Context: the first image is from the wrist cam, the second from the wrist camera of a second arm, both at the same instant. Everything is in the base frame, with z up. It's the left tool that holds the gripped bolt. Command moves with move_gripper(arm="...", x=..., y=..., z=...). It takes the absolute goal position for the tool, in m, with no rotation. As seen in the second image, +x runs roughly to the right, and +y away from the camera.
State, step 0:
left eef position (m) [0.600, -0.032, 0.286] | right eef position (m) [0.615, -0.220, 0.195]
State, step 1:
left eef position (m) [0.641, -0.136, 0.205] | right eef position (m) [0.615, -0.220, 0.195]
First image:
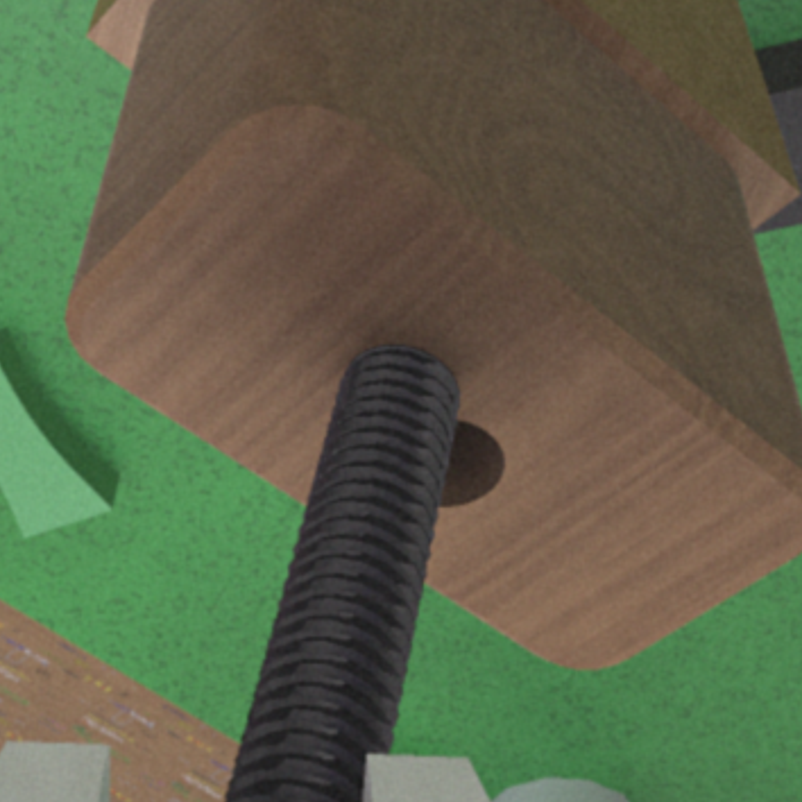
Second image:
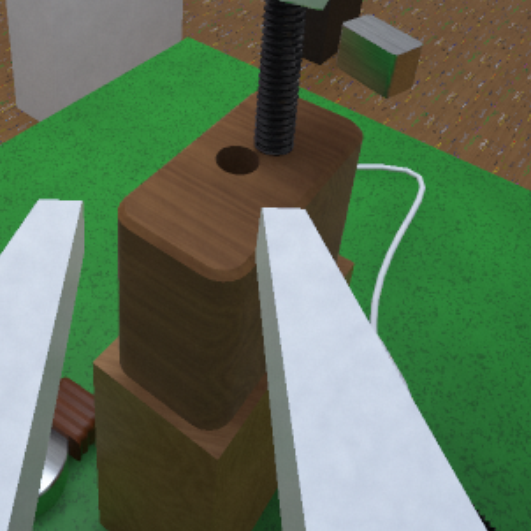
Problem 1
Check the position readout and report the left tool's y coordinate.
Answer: -0.136 m
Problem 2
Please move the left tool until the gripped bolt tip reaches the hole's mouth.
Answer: move_gripper(arm="left", x=0.631, y=-0.142, z=0.204)
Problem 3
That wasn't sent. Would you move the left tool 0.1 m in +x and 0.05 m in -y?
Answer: move_gripper(arm="left", x=0.741, y=-0.186, z=0.205)
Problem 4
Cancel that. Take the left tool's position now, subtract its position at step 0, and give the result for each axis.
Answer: [0.041, -0.104, -0.081]
